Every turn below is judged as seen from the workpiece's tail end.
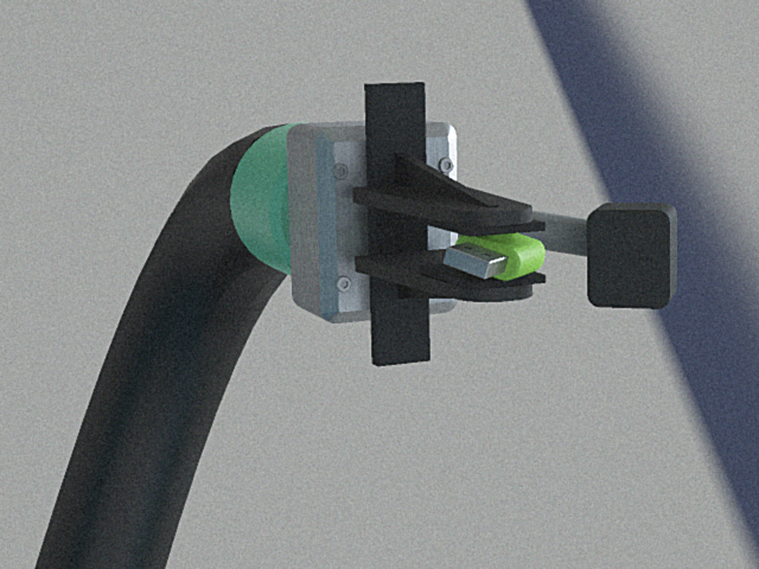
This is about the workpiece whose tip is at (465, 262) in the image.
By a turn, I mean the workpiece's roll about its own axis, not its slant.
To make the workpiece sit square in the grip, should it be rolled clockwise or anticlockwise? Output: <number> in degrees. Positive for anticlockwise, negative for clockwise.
-16.1
